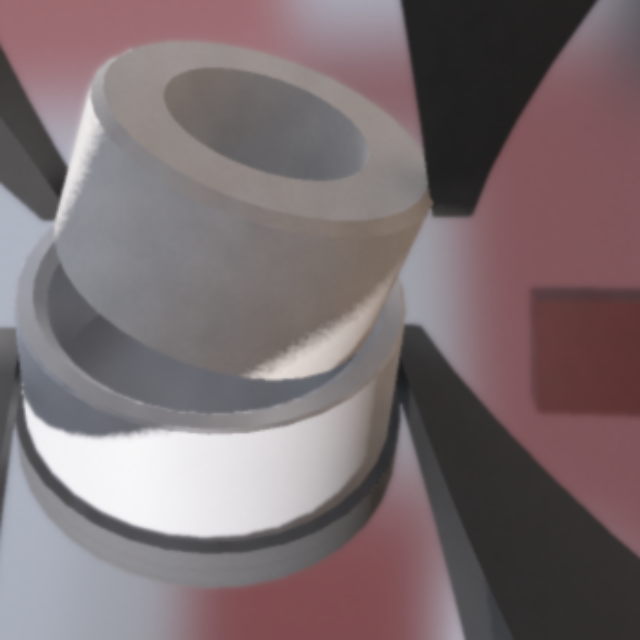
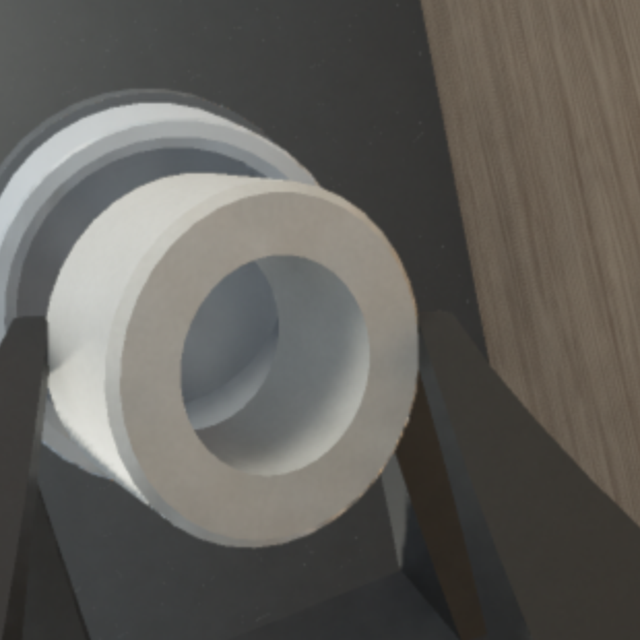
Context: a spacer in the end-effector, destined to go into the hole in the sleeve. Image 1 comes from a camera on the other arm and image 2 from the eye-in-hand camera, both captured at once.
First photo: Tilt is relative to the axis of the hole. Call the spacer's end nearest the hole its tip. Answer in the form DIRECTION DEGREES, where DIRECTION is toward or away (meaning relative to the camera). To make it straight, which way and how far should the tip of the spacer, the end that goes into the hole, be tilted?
away 3
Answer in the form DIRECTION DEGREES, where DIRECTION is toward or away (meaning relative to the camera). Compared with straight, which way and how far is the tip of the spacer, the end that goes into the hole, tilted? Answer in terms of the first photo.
toward 3
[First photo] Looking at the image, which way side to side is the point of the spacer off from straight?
Left
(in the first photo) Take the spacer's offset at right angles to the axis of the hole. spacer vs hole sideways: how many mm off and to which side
0.9 mm, right
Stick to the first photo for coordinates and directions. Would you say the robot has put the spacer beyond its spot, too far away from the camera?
No
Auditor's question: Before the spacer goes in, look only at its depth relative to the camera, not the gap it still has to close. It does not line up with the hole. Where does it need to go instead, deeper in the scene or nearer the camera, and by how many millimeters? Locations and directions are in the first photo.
Deeper in the scene, 2.3 mm
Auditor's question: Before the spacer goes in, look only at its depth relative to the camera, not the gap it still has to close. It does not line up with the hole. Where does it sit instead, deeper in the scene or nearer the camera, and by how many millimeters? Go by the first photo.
Nearer the camera, 2.3 mm
